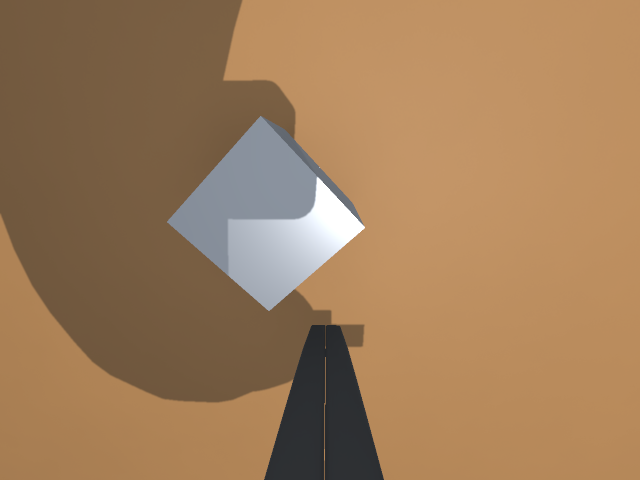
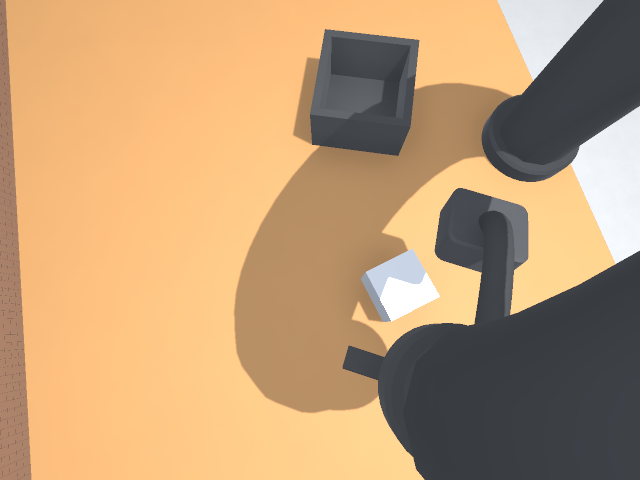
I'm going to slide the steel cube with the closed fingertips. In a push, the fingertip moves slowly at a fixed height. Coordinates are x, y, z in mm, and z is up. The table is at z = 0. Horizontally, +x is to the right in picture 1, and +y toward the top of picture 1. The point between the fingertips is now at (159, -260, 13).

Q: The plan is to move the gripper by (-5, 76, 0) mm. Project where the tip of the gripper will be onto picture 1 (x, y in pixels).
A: (314, 180)

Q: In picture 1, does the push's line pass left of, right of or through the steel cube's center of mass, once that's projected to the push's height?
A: Right of it

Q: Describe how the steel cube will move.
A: It slides, and turns counterclockwise by about 25° (seen from above).

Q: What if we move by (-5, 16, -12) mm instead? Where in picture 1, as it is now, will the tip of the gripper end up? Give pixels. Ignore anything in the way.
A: (315, 291)
